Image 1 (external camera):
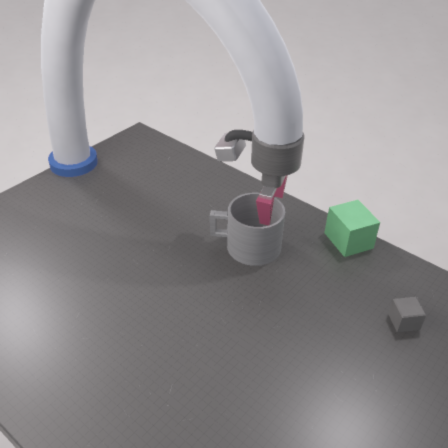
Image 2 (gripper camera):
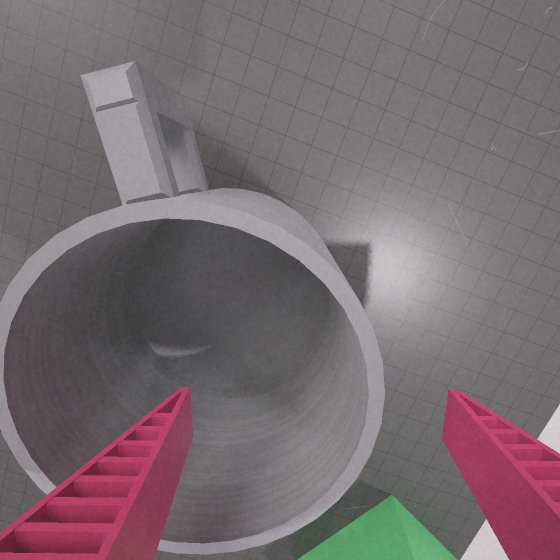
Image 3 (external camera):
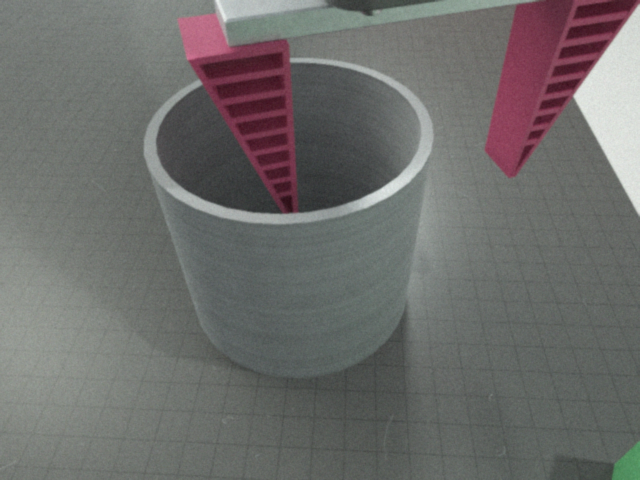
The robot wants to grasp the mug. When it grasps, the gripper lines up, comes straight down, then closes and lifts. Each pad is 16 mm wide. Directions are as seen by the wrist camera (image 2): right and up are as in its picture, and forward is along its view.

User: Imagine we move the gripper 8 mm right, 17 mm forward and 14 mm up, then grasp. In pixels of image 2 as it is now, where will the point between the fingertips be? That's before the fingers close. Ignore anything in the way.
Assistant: (338, 349)

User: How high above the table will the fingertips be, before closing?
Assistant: 36 mm

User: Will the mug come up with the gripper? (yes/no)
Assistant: yes

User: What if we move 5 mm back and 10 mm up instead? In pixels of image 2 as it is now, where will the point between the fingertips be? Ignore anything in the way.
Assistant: (319, 383)

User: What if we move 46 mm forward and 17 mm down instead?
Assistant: (306, 415)
